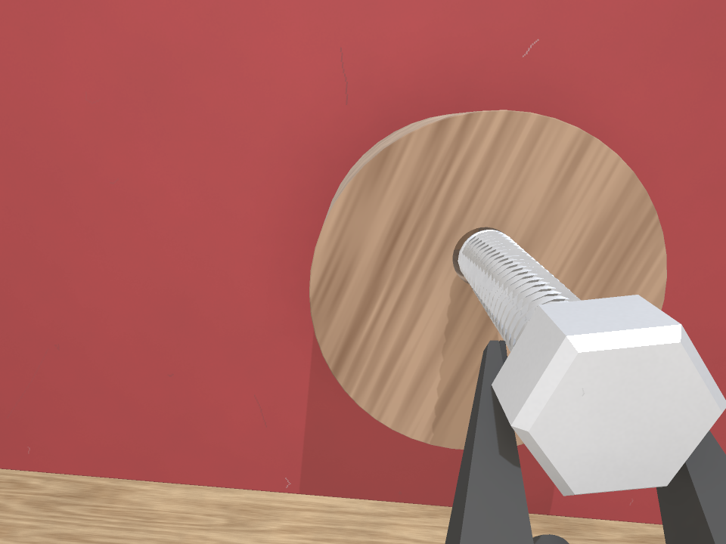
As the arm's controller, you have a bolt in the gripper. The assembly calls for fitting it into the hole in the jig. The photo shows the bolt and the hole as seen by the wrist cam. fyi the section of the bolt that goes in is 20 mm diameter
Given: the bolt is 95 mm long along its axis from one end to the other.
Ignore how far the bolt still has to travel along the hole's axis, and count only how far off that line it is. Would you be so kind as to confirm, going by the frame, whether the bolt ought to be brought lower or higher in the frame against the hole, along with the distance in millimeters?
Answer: Lower, 1 mm

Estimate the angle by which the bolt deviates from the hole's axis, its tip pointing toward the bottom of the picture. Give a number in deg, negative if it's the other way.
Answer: -2
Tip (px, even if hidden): (487, 257)
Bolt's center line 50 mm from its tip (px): (535, 315)
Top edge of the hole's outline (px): (485, 227)
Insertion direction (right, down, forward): [-0.01, -0.28, 0.96]
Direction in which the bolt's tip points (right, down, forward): [-0.01, -0.31, 0.95]
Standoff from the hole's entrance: 5 mm
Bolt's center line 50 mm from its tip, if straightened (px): (535, 307)
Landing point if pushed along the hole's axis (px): (483, 253)
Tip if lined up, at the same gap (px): (486, 261)
